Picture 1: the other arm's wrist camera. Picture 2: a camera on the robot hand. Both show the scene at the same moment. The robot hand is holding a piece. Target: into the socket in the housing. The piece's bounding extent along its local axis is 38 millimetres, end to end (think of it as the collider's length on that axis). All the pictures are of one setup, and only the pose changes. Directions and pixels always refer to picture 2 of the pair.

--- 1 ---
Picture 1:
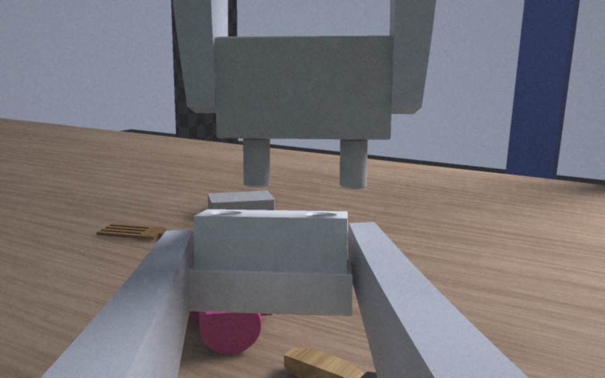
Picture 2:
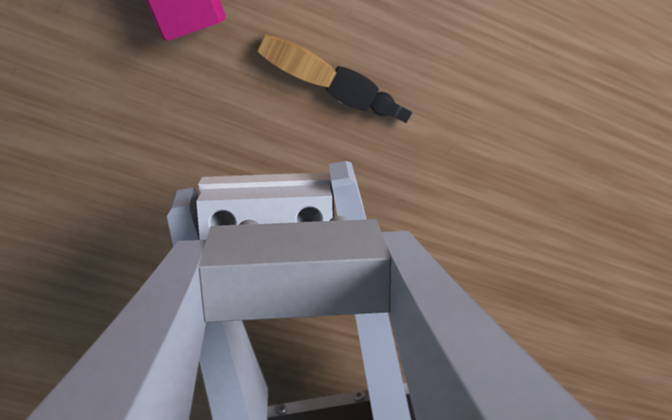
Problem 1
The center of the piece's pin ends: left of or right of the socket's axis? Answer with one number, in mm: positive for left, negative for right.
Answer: -8.4
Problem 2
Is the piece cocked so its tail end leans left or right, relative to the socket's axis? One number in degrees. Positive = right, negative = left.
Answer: 1
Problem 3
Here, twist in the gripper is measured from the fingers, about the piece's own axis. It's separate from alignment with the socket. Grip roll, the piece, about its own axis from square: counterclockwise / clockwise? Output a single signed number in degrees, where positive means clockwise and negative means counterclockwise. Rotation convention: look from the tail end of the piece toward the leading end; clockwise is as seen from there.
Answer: 0
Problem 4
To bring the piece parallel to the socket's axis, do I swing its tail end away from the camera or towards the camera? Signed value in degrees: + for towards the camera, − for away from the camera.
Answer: 4
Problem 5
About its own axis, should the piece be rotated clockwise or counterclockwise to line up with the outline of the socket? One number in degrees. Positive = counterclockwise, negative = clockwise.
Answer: 0
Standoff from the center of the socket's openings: 7.4 mm

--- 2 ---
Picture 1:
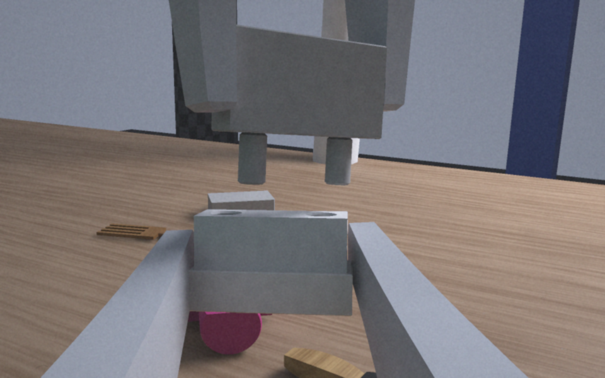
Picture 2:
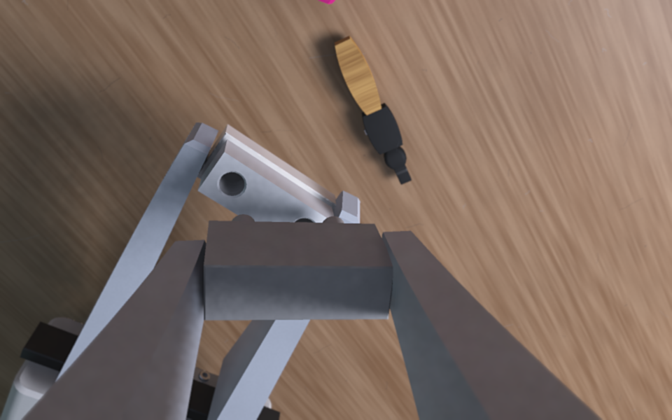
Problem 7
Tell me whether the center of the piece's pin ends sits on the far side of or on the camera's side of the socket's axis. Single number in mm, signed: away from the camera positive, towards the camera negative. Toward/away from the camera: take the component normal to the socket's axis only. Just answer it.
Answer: 2.8
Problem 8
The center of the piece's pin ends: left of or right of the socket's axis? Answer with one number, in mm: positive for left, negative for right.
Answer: -5.5
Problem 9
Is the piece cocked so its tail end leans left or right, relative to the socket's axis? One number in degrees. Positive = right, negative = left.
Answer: 2
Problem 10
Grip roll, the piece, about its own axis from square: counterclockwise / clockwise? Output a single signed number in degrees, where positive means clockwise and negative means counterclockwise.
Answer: 6
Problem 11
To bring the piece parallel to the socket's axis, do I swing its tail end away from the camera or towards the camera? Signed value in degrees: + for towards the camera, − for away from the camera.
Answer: 2
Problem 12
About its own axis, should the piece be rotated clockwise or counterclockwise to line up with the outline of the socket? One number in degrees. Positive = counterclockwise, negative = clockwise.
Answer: -32
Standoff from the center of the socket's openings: 8.0 mm

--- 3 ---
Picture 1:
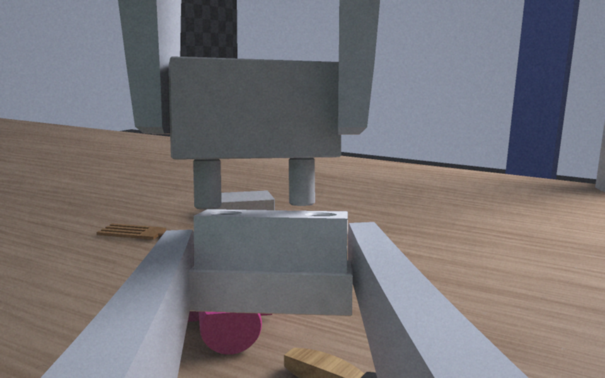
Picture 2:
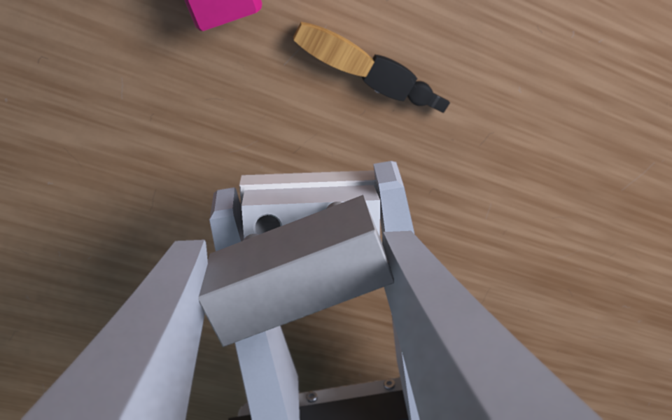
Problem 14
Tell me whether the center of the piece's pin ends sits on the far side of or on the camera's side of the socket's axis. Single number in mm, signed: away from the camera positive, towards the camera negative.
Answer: -0.3
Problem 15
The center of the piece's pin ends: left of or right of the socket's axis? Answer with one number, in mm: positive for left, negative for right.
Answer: 4.7
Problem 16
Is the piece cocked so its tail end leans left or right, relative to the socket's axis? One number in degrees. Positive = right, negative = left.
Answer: -1
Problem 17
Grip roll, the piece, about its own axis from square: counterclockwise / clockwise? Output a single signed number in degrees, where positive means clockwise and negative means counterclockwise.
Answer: -20
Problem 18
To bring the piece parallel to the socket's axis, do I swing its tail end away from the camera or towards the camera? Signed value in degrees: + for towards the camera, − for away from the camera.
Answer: 0
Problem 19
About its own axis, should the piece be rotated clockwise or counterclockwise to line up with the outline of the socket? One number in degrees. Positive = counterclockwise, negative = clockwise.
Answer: -20
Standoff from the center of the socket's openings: 1.9 mm

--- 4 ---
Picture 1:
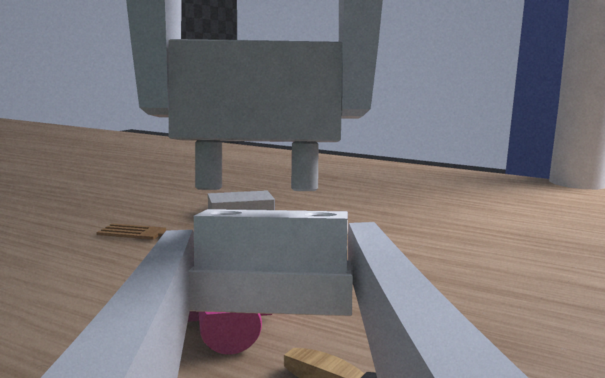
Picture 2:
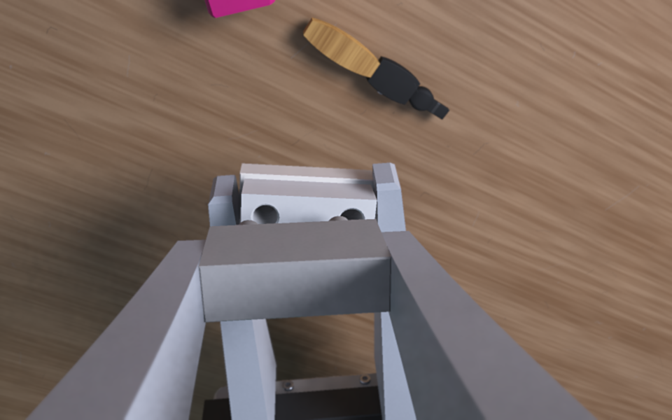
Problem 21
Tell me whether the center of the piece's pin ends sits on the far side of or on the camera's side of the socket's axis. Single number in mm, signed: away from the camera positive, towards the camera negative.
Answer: 0.1
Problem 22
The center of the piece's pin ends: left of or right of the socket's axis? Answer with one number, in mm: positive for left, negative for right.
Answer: 4.5
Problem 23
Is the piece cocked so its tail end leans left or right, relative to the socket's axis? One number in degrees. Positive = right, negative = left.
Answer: 1
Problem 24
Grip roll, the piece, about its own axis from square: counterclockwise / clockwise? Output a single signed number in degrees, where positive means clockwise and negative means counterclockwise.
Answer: 0
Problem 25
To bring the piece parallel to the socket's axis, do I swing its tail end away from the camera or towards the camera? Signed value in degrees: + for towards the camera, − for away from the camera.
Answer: -1
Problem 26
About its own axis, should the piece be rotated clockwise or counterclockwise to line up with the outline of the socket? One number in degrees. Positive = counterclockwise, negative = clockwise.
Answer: -5
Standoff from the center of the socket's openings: 6.4 mm
